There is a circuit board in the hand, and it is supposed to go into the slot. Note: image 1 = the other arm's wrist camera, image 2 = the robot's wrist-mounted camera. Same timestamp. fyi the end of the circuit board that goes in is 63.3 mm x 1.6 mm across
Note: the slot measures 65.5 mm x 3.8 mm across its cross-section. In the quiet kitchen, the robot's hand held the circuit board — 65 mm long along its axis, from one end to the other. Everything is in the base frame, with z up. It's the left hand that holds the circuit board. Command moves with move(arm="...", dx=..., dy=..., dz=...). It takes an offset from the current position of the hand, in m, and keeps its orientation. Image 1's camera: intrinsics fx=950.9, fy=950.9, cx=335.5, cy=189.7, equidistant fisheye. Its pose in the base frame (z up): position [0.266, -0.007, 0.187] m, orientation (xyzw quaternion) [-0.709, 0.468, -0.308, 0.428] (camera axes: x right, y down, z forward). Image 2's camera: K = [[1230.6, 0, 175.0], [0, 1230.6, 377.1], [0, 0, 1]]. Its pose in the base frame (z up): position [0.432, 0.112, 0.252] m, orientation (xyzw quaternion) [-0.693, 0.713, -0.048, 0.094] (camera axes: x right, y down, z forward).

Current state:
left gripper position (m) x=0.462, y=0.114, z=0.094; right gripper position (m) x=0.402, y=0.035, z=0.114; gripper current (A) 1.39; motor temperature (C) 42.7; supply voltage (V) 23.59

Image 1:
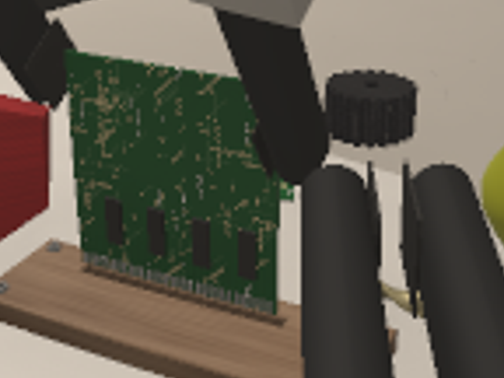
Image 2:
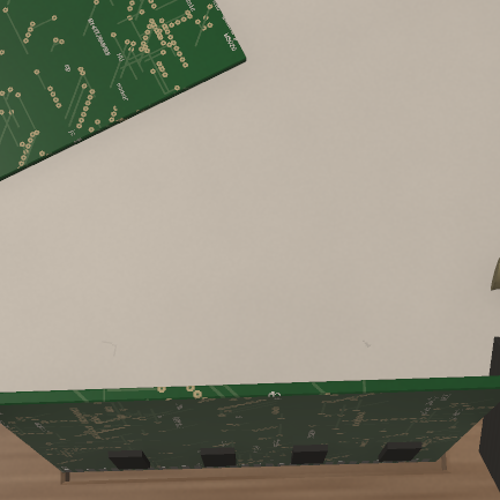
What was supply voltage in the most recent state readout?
23.59 V

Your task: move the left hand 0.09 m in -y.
move(arm="left", dx=0.000, dy=-0.090, dz=0.000)
